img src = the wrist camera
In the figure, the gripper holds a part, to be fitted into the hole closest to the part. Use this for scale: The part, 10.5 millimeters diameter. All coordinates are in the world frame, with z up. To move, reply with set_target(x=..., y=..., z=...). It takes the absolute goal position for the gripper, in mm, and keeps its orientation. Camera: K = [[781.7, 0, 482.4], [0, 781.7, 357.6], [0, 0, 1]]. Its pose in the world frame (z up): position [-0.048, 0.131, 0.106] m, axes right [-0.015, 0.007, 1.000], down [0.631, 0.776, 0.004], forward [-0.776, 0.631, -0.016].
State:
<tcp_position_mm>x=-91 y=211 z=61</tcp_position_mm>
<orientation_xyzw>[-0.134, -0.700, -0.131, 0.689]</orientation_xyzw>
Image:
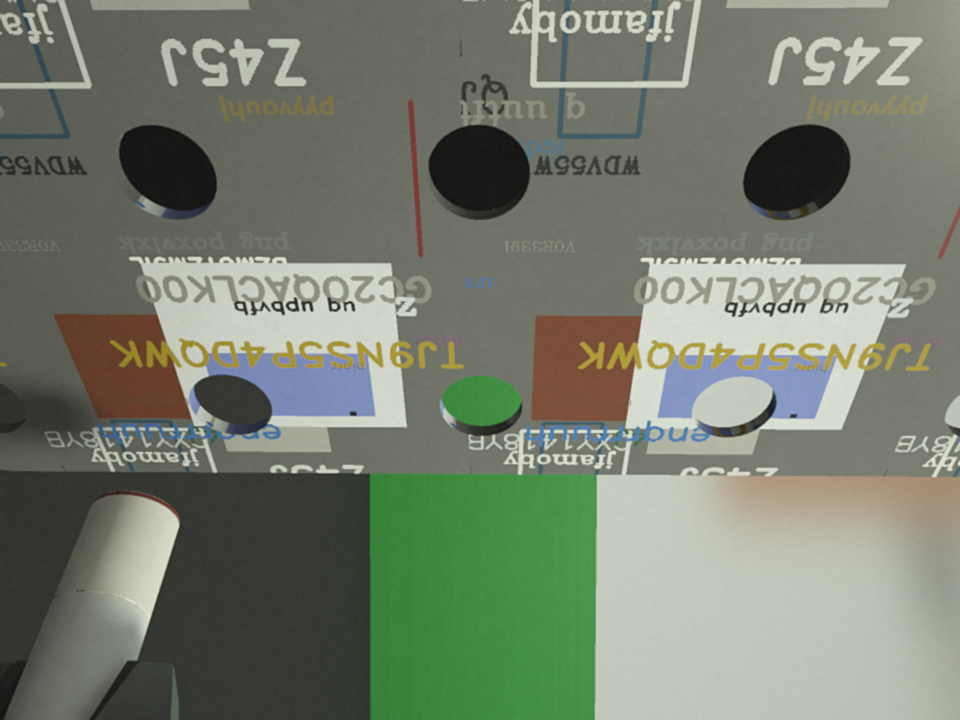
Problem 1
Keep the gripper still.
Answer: set_target(x=-91, y=211, z=61)
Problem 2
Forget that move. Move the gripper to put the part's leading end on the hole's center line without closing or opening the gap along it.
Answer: set_target(x=-91, y=207, z=69)
